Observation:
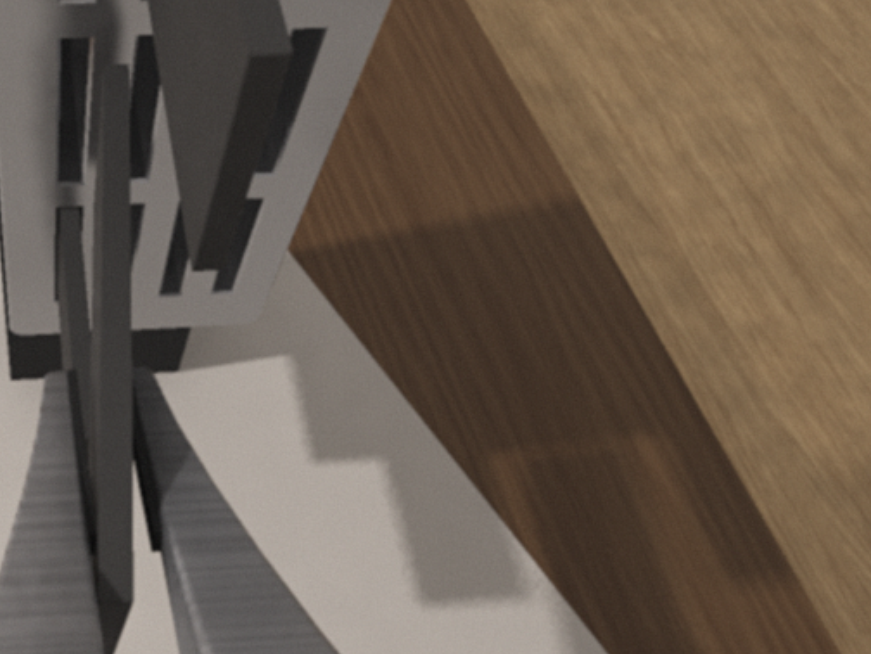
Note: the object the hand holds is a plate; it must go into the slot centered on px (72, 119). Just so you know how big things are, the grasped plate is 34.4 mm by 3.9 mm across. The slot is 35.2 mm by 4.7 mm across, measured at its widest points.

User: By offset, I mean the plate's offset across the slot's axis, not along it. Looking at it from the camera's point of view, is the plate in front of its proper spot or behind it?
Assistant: behind
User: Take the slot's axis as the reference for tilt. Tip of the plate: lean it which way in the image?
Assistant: Left
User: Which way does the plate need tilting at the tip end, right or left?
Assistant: Left
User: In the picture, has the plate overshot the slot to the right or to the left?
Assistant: It has overshot to the right.
